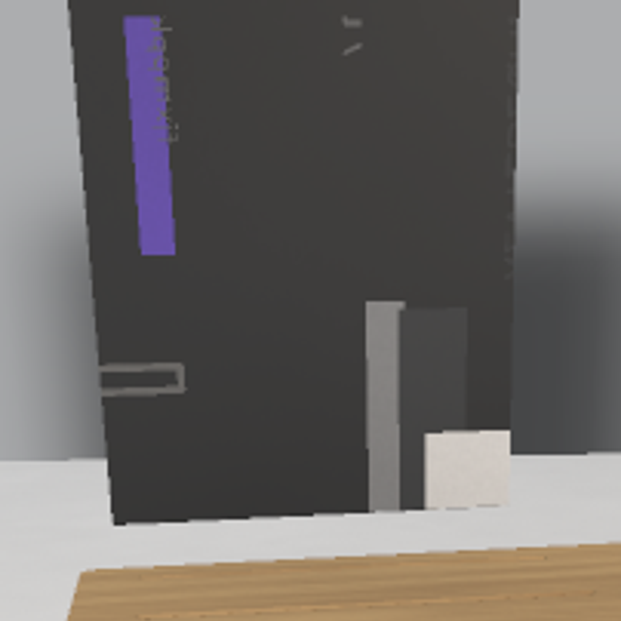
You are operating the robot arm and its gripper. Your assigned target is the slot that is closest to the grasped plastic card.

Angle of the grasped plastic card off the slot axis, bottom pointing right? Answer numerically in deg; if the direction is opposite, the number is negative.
-0.1
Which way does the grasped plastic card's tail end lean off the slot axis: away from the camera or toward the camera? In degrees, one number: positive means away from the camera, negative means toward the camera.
-1.3
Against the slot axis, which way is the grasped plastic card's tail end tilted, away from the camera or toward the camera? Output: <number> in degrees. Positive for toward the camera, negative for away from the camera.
1.3
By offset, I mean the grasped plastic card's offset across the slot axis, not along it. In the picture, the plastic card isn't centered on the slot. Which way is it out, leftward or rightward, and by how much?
Leftward, 4.3 mm
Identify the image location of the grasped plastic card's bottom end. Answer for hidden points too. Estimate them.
(314, 515)
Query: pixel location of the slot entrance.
(347, 567)
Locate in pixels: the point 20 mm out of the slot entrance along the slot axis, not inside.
(343, 414)
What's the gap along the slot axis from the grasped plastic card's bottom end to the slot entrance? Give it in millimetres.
6.4 mm
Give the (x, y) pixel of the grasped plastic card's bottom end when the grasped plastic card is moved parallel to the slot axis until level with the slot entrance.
(315, 561)
